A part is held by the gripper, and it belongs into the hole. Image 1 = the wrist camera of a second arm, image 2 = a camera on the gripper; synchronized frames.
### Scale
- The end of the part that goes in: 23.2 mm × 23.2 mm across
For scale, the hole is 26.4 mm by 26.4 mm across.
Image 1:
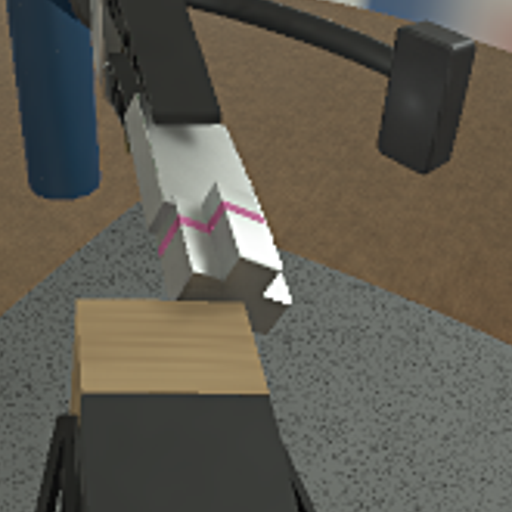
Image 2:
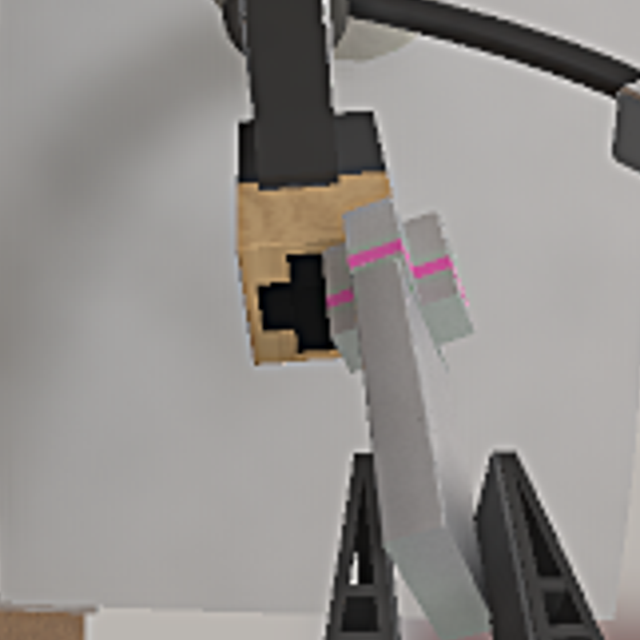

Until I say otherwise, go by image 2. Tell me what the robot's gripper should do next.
Turn the part 19° clockwise, as seen from its back end. Move the part 14.1 mm left and 13.9 mm away from the camera. Then slide it straight in.

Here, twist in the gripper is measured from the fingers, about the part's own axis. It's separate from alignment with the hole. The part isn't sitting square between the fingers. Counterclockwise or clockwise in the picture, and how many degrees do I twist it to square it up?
Clockwise, 24°

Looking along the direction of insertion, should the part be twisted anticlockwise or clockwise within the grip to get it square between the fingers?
clockwise
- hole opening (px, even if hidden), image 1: (151,358)
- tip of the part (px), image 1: (232,304)
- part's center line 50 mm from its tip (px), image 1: (192,173)
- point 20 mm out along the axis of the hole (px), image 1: (141,294)
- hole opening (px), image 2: (323,303)
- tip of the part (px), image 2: (387,247)
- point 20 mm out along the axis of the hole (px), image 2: (329,369)
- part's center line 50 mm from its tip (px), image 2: (420,437)
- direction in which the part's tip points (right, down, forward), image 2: [-0.02, -0.80, 0.60]
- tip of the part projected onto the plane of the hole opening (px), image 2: (386,240)
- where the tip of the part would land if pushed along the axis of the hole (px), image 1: (234,312)

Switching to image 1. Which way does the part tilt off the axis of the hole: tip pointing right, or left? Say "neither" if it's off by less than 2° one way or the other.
neither
